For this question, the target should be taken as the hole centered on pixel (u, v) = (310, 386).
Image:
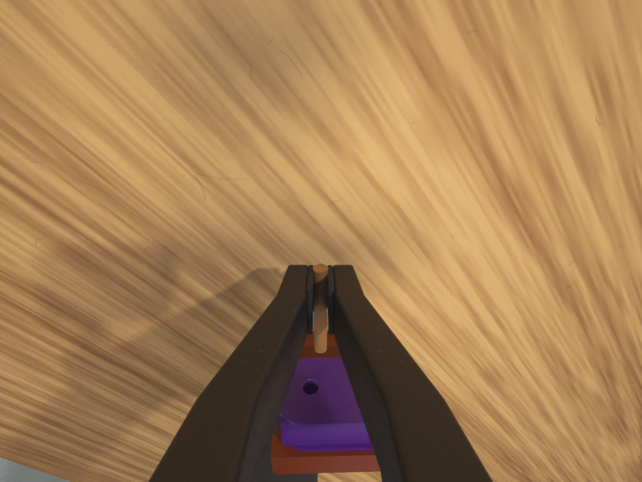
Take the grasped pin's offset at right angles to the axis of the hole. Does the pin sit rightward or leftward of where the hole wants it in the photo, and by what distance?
Rightward, 5.4 mm

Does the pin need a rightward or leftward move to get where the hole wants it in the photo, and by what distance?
Leftward, 5.4 mm

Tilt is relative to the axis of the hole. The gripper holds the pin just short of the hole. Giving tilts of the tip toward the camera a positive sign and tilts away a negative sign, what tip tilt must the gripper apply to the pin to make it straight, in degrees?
-2°

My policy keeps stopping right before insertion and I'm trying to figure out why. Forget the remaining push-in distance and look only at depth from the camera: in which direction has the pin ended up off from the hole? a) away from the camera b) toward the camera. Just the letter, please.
a

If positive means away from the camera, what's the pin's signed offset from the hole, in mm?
+14.0 mm
